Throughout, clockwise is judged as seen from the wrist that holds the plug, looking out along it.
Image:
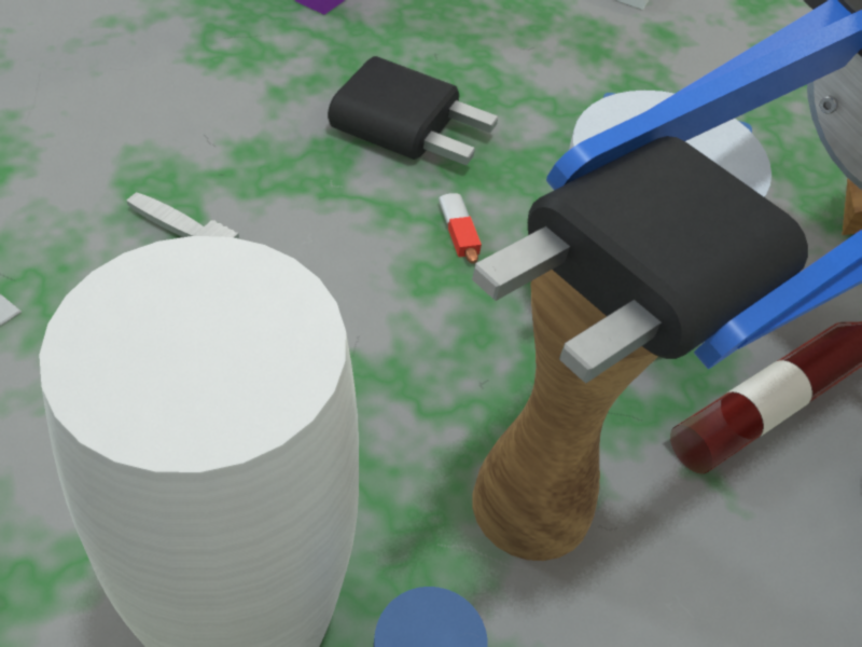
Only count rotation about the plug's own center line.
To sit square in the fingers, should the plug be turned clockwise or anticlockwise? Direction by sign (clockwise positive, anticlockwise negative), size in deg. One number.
-13
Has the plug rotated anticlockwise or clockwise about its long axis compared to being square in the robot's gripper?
clockwise
